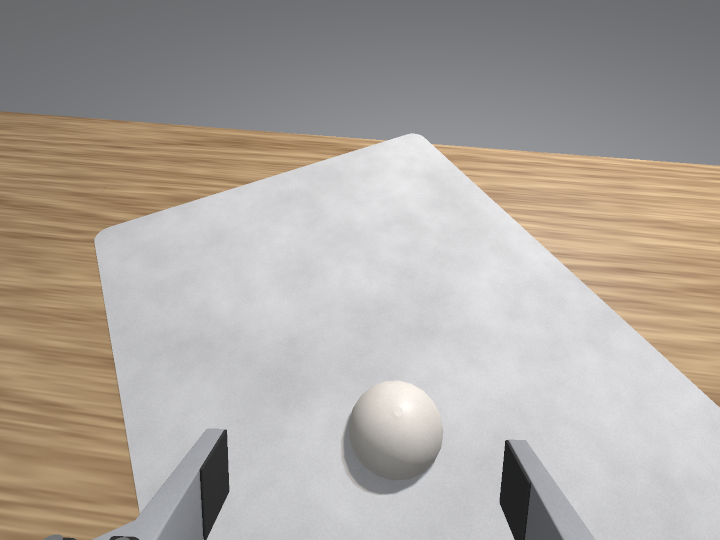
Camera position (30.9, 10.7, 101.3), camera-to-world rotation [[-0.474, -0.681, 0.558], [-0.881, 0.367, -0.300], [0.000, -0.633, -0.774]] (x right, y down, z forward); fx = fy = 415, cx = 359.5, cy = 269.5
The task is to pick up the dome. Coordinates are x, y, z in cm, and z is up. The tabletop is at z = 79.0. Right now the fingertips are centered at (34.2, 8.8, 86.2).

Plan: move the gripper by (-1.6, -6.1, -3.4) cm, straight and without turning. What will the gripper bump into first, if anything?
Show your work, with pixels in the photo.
Path of the gripper's tip: (364, 465) to (506, 449)
Height above the table: 7.2 cm to 3.8 cm
Nothing is in the way.
Answer: Nothing
